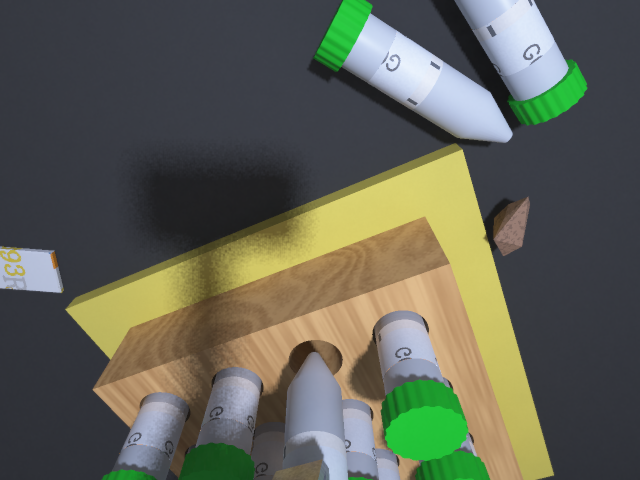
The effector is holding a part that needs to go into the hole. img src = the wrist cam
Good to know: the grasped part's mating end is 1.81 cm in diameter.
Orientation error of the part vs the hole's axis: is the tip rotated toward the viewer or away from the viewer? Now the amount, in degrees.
toward, 2 deg
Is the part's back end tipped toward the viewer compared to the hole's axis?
no
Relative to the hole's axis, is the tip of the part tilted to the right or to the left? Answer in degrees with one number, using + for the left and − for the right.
1
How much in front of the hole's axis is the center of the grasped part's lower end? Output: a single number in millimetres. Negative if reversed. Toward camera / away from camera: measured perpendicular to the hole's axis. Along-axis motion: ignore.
3
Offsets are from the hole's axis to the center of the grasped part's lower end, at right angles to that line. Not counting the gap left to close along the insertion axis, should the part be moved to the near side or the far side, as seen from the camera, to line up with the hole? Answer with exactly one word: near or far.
far
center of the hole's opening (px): (315, 360)
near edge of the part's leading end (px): (314, 352)
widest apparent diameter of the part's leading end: 12 px
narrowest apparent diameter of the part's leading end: 9 px
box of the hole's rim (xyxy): [288, 339, 342, 380]
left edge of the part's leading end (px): (307, 356)
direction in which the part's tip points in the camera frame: [-0.02, -0.51, 0.86]
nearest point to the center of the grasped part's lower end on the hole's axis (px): (315, 363)
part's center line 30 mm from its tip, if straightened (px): (312, 427)
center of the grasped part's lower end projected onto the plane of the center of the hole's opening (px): (314, 353)
